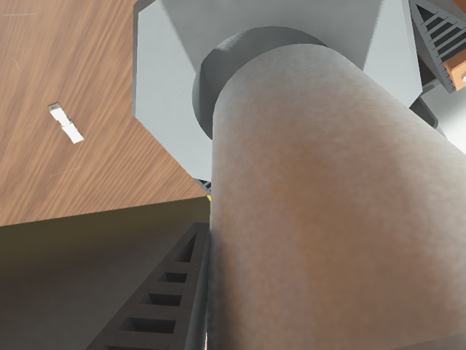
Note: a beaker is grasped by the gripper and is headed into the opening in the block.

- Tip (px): (286, 116)
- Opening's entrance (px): (267, 105)
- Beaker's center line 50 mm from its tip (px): (351, 271)
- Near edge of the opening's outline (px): (261, 27)
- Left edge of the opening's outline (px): (194, 112)
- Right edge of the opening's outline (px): (346, 98)
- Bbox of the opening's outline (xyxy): [192, 26, 347, 160]
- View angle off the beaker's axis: 42°
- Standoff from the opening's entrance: 6.7 mm
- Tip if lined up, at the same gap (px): (267, 117)
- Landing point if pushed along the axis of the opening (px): (285, 103)
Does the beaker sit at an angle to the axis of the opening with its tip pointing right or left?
Left
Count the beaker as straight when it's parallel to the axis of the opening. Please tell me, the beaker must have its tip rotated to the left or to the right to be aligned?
To the right.
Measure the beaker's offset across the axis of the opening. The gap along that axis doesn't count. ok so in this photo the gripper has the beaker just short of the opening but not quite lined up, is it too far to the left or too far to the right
too far to the right
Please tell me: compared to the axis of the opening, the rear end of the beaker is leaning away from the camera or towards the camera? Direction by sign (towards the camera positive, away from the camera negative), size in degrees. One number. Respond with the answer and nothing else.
-4
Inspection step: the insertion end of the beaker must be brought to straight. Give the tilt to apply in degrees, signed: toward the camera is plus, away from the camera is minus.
-4°
